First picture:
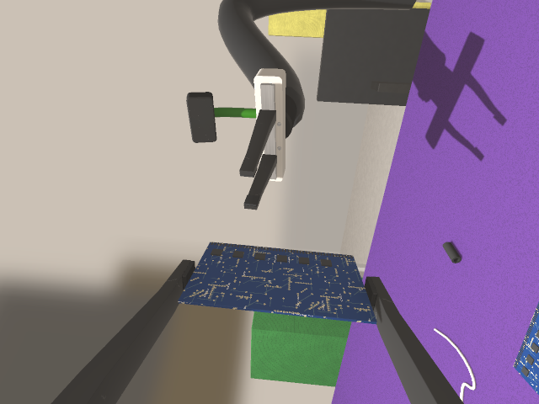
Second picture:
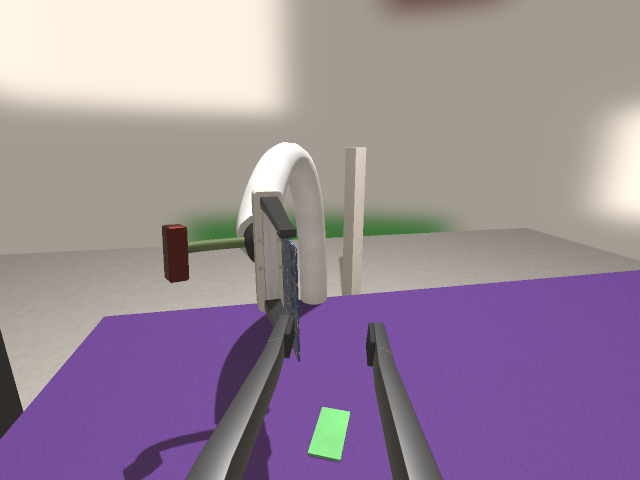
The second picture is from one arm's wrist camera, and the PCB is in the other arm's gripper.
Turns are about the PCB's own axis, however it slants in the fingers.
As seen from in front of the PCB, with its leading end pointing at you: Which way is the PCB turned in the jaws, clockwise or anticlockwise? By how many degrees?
0.8° anticlockwise
